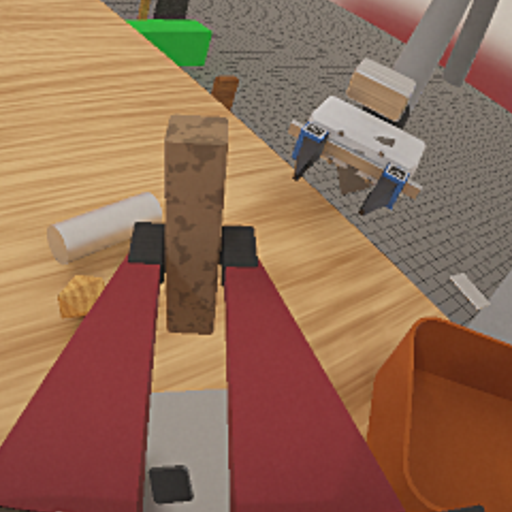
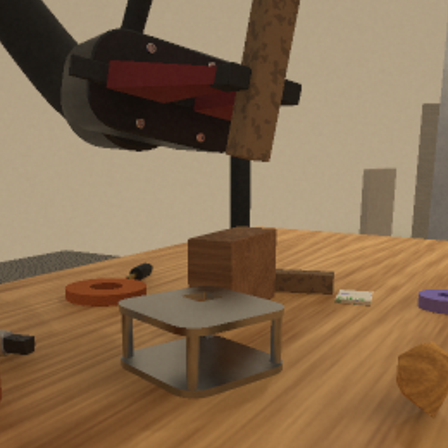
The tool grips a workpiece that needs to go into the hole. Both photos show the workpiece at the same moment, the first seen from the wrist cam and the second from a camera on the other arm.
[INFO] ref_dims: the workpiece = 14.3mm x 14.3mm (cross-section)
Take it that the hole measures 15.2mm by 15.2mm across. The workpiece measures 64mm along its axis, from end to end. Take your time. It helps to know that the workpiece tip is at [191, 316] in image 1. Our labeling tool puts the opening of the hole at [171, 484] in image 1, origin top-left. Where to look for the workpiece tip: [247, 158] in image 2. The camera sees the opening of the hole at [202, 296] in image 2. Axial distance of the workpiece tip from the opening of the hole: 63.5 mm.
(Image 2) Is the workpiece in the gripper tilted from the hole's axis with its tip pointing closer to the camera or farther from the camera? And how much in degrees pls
Closer, 3°
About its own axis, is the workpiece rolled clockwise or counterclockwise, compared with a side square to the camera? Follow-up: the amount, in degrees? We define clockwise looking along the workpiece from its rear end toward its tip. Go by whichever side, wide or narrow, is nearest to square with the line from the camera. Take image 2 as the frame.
Counterclockwise, 28°
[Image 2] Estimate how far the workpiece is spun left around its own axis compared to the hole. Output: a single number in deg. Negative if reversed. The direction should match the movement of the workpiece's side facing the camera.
15
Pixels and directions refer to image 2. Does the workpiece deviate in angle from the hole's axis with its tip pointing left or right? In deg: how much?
Left, 10°
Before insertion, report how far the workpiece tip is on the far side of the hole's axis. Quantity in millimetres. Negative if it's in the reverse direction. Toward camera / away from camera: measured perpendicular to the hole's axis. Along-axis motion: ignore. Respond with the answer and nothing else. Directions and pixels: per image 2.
-24
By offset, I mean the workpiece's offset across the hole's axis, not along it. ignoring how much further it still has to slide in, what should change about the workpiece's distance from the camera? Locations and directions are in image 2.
make it farther
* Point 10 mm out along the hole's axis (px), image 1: [175, 474]
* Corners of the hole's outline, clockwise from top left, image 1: [147, 467], [187, 464], [195, 500], [154, 504]
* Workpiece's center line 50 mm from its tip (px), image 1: [195, 179]
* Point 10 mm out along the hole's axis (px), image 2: [202, 275]
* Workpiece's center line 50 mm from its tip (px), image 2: [271, 27]
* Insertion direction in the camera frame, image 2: [-0.01, 0.97, 0.25]
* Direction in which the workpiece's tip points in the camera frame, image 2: [-0.19, 0.96, 0.19]
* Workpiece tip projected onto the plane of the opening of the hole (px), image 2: [245, 309]
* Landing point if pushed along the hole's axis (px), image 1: [159, 414]
